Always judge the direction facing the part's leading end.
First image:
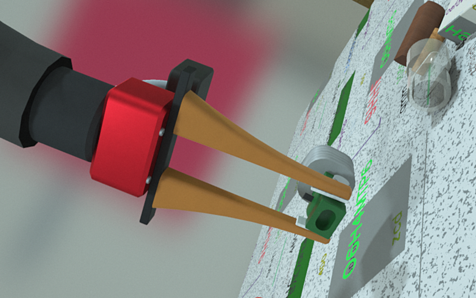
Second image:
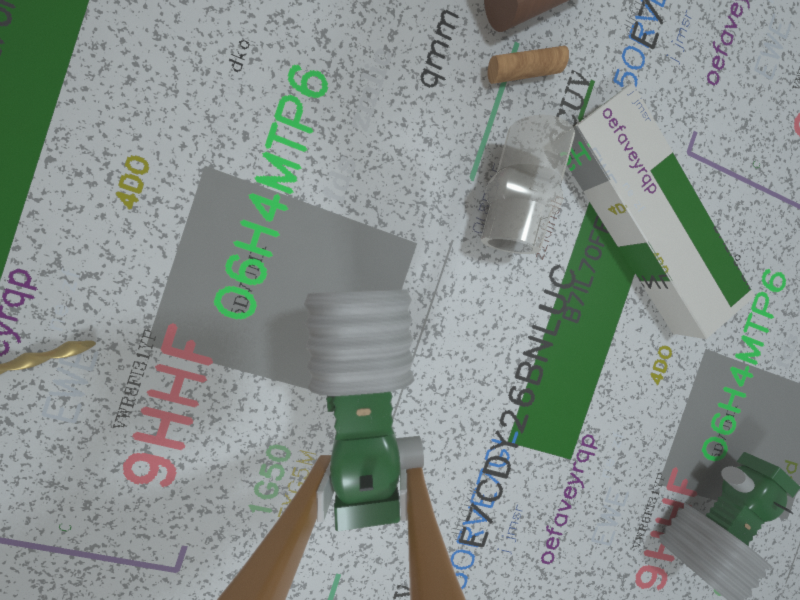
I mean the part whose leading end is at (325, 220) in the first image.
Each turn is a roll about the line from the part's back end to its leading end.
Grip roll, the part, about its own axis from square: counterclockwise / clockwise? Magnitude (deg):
Clockwise, 7.6°
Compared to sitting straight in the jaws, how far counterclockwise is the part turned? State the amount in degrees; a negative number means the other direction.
-7.6
